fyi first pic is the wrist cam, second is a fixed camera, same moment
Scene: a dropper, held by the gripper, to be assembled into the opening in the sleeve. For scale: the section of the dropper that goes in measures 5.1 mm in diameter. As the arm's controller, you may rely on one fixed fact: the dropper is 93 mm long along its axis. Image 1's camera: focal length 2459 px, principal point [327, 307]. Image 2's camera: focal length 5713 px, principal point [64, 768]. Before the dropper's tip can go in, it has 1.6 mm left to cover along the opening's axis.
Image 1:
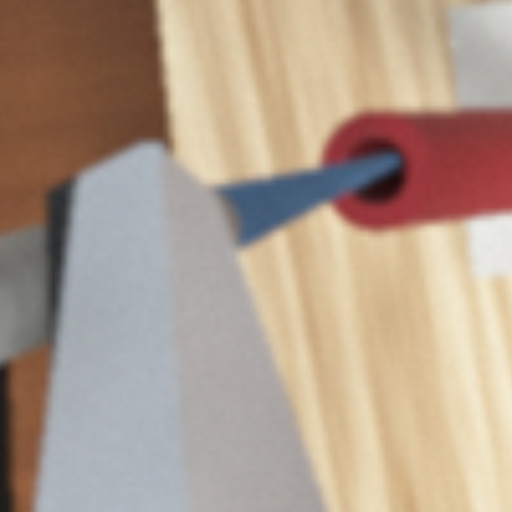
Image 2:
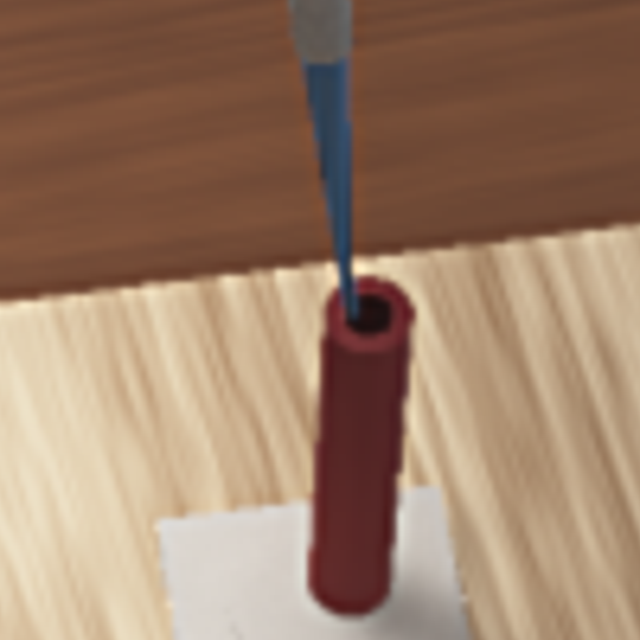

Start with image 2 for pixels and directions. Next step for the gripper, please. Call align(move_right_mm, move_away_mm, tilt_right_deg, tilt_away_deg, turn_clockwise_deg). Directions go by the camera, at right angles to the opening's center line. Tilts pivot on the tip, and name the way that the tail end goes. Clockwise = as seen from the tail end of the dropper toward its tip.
align(2.1, 1.3, 6, -3, 0)
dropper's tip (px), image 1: [394, 159]
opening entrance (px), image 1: [375, 171]
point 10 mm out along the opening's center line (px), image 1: [330, 174]
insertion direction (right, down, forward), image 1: [0.38, -0.08, 0.92]
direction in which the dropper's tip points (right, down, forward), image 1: [0.30, -0.15, 0.94]
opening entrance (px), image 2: [369, 314]
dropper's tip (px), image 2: [349, 314]
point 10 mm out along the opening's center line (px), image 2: [372, 264]
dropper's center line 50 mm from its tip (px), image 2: [322, 25]
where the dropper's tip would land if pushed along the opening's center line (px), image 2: [349, 322]
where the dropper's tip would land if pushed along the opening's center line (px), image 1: [401, 159]
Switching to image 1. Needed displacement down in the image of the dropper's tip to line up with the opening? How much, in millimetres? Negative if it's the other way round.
1
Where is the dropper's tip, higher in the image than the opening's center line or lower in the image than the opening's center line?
higher
